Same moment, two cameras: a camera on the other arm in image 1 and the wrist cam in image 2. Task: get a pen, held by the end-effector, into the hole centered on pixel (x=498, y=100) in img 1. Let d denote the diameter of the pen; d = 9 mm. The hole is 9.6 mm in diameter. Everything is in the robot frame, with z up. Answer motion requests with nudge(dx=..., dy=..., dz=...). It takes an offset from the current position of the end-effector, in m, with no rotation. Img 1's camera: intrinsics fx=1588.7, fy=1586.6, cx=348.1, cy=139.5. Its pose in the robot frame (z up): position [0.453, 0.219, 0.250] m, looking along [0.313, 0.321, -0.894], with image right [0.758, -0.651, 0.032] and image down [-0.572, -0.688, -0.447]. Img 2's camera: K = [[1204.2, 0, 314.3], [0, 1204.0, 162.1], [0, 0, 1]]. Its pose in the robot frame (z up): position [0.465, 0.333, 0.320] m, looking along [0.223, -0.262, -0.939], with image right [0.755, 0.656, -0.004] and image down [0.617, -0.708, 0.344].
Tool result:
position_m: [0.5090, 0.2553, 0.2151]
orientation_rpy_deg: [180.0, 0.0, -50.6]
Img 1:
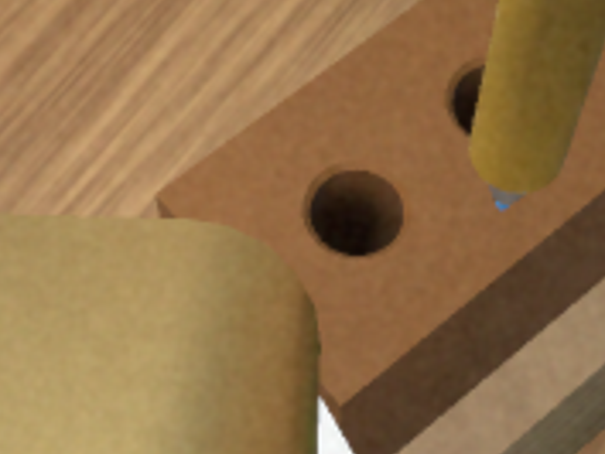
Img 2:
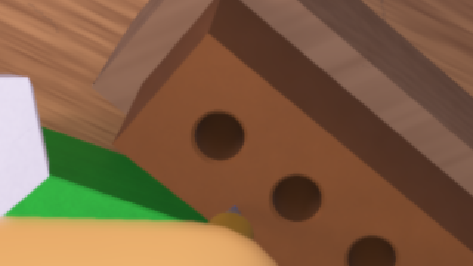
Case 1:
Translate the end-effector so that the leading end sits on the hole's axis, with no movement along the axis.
nudge(dx=0.0080, dy=0.0091, dz=0.0000)

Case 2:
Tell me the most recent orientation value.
[180.0, 0.0, -50.6]
